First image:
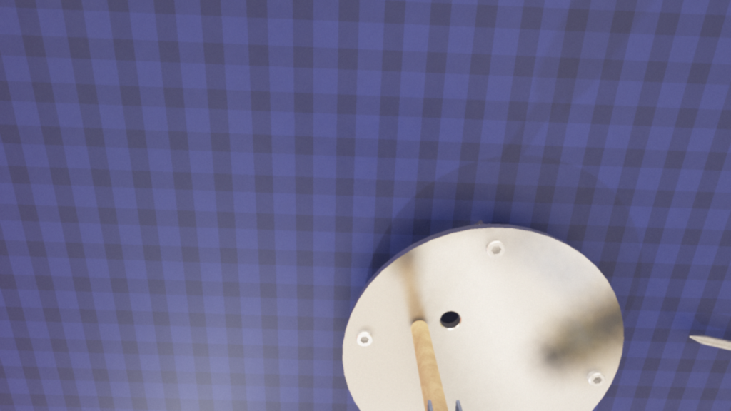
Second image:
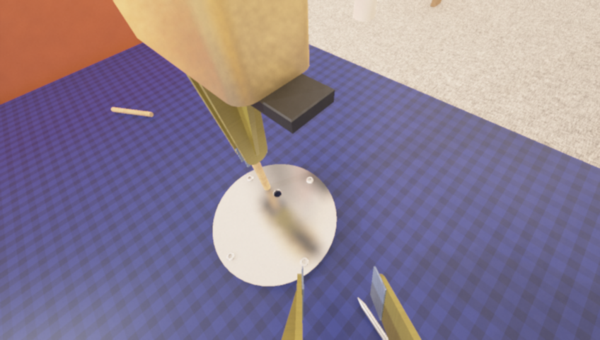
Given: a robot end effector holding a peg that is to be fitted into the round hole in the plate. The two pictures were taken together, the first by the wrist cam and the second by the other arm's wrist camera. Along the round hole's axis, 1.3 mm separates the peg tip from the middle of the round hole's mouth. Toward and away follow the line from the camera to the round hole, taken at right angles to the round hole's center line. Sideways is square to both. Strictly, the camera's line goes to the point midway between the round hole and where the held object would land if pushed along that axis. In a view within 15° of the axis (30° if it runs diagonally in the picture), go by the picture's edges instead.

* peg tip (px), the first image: (419, 328)
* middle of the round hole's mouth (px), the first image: (450, 320)
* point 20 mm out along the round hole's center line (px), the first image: (462, 354)
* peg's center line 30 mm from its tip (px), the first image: (431, 385)
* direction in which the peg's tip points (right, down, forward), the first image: [0.00, -0.32, 0.95]
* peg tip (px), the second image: (267, 187)
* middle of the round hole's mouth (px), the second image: (277, 193)
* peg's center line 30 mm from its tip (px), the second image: (259, 170)
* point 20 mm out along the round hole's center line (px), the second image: (273, 183)
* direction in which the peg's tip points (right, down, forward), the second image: [0.09, 0.54, 0.84]
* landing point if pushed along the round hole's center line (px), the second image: (267, 187)
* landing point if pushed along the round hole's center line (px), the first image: (419, 326)
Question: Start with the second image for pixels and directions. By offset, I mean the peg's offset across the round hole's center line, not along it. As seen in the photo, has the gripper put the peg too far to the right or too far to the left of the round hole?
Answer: It has put it too far to the left.
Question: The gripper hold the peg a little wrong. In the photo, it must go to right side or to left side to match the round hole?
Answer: Right side
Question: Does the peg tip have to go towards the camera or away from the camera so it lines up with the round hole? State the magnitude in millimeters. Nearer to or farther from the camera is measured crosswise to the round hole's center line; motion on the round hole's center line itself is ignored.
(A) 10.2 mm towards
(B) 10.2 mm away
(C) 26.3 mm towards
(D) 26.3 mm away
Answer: A
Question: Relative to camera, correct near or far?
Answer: Near
